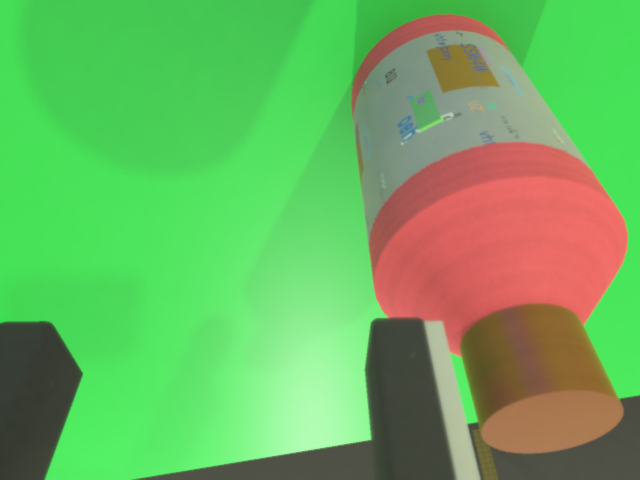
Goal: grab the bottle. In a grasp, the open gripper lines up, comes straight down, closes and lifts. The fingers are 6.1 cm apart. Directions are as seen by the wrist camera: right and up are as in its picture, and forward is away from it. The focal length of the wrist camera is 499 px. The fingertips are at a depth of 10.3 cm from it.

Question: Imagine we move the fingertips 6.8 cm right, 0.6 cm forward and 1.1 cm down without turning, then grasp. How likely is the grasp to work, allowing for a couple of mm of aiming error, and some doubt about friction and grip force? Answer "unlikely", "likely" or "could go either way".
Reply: likely

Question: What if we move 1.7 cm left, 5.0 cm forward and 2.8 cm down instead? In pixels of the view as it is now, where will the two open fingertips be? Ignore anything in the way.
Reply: [96, 403] and [295, 400]
